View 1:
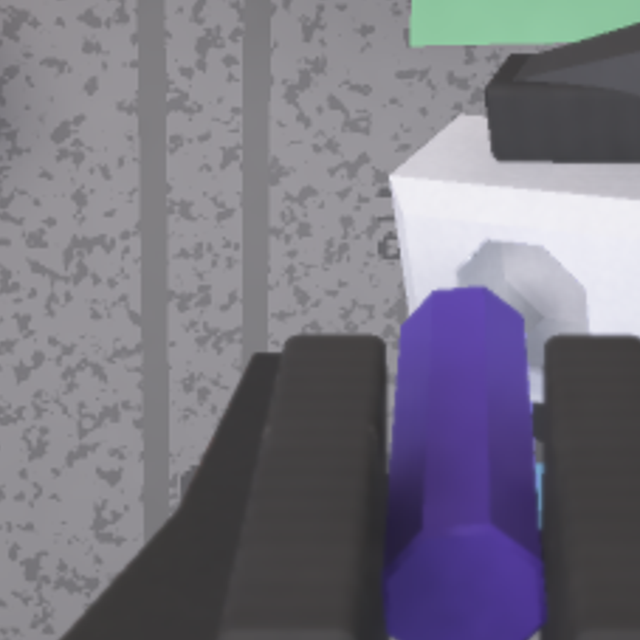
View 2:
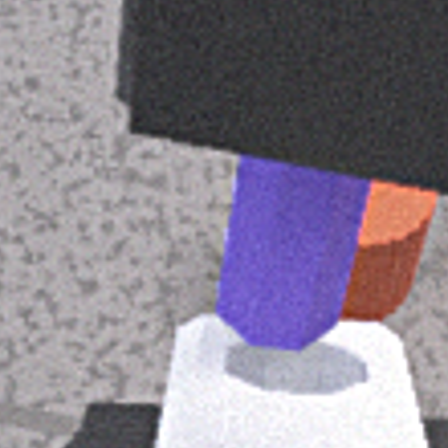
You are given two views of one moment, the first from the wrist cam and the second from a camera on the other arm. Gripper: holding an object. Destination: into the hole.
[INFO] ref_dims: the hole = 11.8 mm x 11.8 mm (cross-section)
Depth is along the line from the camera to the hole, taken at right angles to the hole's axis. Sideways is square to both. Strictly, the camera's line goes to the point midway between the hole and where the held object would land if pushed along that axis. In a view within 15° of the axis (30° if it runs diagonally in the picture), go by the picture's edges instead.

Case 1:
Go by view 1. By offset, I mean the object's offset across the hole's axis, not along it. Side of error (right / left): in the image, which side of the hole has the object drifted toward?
Left
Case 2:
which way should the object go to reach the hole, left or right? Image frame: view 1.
right
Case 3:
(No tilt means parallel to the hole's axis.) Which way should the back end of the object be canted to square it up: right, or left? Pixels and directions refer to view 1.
It should be canted left.
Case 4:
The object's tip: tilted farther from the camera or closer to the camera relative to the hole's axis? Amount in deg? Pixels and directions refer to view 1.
Farther, 23 degrees
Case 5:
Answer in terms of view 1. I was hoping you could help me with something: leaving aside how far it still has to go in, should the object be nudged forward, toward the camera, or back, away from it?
forward
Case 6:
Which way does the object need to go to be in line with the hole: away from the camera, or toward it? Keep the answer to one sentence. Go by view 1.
It needs to go toward the camera.
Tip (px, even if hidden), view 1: (464, 342)
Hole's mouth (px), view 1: (520, 307)
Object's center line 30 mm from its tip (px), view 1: (464, 524)
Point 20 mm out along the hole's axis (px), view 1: (408, 432)
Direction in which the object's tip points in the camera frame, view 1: [0.00, -0.28, 0.96]
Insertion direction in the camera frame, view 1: [0.45, -0.37, 0.81]
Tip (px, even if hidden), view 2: (276, 306)
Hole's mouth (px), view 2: (296, 363)
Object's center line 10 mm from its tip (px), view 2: (293, 223)
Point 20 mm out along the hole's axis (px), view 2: (311, 130)
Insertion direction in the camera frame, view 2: [-0.06, 0.97, 0.23]
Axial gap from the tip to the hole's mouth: 3.6 mm
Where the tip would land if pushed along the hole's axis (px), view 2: (274, 345)
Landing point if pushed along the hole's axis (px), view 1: (483, 321)
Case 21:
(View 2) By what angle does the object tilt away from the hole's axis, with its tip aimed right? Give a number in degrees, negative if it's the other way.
-6
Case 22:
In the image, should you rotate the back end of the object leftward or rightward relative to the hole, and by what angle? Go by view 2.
Leftward, 6°
